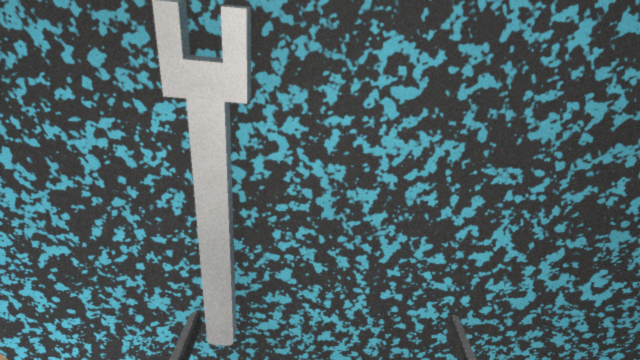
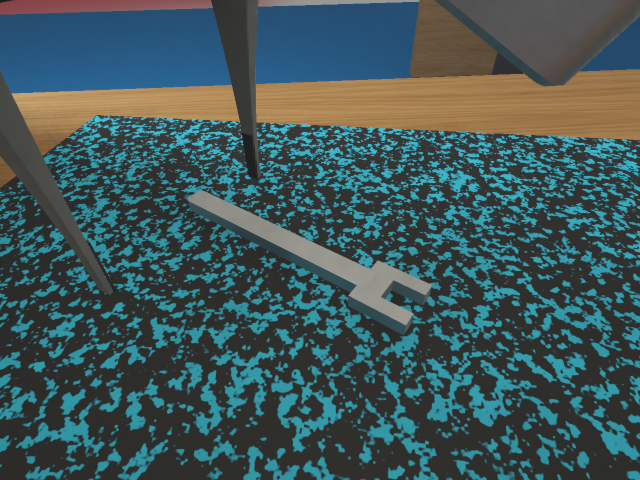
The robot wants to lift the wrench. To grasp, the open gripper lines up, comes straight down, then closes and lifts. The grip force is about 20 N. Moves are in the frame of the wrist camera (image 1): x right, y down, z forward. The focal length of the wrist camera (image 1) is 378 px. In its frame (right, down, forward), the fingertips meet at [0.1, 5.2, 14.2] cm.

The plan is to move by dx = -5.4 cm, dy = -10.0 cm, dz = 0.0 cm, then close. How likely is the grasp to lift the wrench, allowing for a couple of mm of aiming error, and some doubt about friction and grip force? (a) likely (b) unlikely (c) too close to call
a
